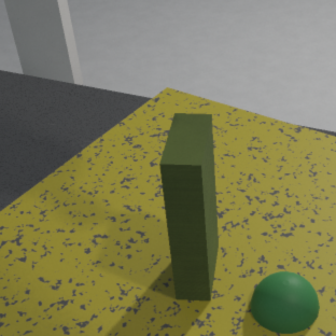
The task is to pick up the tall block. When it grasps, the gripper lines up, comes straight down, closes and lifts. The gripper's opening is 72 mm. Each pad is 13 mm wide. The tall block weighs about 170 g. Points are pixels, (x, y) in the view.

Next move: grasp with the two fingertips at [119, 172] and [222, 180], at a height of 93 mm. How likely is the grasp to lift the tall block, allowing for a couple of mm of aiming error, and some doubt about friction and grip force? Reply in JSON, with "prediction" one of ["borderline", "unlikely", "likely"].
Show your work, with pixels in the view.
Way in: clear.
The fingers overlap it by 33 mm from their tips.
Width at the pads: 30 mm
Once gripped, the pads press on it head-on.
Weight: about 170 g
Center of mass: [193, 210], 1 mm horizontally from the middle of where it's gripped
The pads can hold that.
Answer: {"prediction": "likely"}
